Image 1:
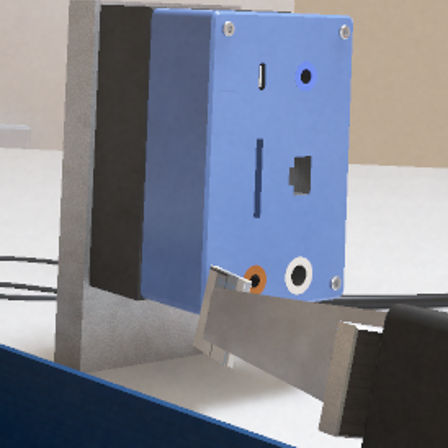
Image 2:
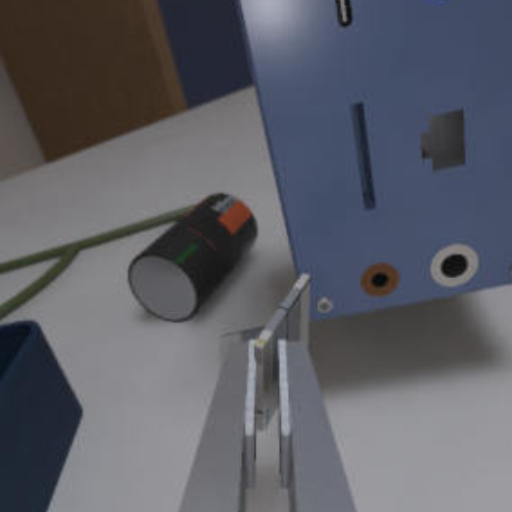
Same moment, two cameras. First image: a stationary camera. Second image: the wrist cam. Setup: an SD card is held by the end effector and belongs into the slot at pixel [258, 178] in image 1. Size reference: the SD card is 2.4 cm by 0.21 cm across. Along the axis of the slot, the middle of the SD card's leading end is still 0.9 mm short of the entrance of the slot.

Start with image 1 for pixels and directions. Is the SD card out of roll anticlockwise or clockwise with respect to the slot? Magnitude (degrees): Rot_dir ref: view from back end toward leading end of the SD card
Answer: 12.6 degrees clockwise
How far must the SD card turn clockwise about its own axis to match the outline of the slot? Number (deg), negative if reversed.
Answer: -12.6
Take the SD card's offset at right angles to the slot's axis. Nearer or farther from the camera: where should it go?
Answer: farther
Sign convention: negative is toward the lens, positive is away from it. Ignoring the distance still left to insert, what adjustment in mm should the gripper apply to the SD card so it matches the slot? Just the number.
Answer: 10.7
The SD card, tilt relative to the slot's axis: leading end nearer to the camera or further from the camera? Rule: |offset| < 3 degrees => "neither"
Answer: further
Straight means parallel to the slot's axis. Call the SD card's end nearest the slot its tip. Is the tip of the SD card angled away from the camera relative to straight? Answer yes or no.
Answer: yes
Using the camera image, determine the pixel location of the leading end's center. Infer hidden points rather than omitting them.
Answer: (204, 305)
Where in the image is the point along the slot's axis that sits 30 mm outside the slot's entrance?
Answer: (325, 190)
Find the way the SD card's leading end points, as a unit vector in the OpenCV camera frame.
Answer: [-0.32, 0.07, 0.95]
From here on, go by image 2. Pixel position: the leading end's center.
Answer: (305, 313)
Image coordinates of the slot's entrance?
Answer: (363, 159)
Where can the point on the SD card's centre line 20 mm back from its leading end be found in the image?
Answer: (278, 358)
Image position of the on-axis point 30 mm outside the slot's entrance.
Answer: (391, 204)
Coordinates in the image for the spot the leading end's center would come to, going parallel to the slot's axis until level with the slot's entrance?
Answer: (305, 312)
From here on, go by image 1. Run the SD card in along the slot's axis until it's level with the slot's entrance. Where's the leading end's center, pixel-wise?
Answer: (203, 304)
